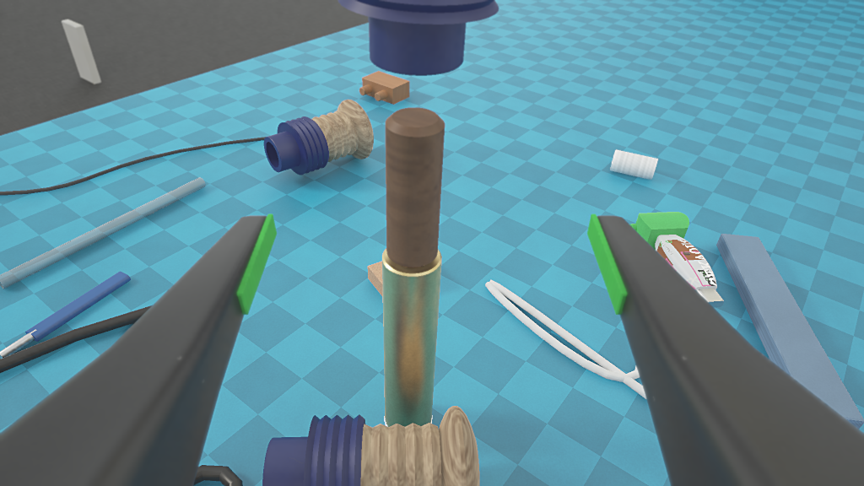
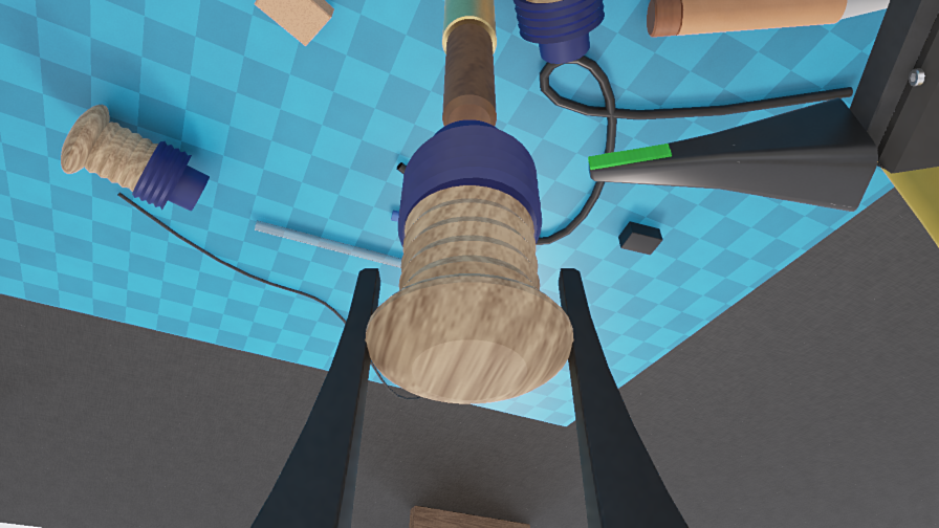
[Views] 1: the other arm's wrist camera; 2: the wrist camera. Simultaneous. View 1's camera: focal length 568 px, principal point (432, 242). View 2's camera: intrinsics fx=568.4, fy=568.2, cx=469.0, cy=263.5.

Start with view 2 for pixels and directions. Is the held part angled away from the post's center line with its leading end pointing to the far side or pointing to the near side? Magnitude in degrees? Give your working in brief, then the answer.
If it were straight, the held part would be seen about 38° from end-on
It's seen about 38° from end-on
Its back end leans 38 - 38 = 0°
Answer: 0°
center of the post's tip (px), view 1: (415, 117)
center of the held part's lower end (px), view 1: (416, 58)
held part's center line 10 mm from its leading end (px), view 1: (417, 18)
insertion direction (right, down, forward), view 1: [-0.04, 0.80, 0.60]
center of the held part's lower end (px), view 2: (469, 155)
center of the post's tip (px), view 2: (469, 122)
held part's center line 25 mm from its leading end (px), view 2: (469, 216)
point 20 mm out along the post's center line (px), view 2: (469, 164)
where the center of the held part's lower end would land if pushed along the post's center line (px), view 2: (469, 122)
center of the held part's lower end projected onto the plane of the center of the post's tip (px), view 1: (415, 117)

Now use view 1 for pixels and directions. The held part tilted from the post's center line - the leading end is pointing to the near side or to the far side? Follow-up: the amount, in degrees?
0°
